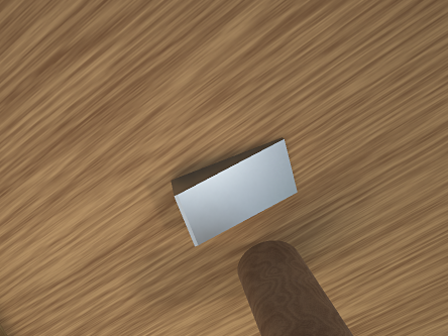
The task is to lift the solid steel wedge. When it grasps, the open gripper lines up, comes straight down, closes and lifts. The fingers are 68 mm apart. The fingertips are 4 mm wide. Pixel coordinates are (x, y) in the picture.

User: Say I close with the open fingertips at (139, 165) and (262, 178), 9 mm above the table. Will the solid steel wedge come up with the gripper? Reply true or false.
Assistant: false
